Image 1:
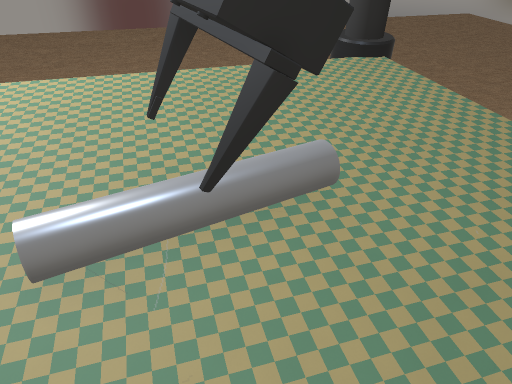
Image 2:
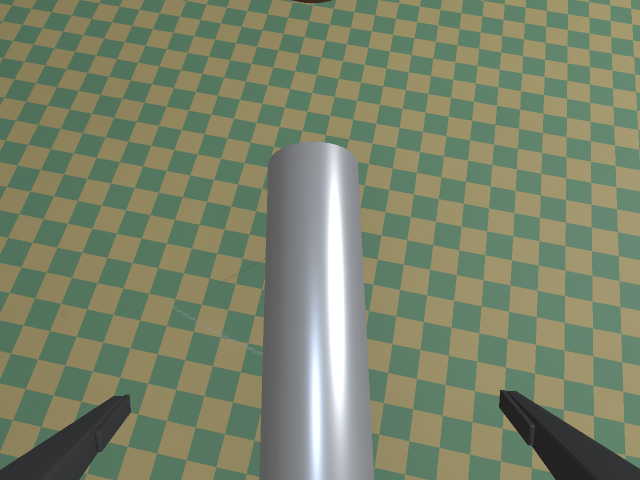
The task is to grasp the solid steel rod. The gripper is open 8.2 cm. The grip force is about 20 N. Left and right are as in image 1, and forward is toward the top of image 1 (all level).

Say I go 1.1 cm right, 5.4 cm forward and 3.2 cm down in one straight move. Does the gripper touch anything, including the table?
Yes.
